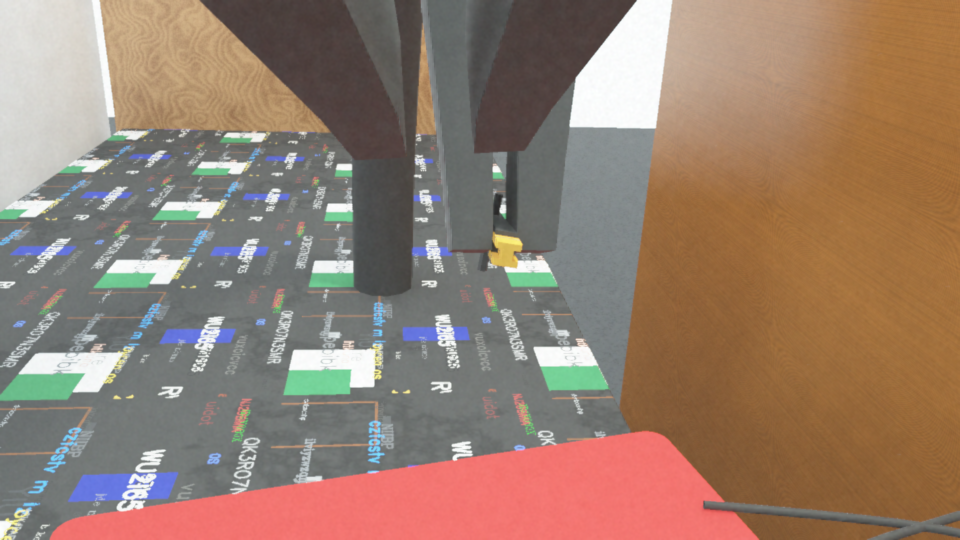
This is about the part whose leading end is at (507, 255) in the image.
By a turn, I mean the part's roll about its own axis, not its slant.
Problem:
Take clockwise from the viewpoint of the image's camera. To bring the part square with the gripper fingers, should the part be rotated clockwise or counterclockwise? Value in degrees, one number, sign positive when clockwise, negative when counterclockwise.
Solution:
-9
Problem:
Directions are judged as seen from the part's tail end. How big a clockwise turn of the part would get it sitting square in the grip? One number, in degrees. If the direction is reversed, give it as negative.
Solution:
9
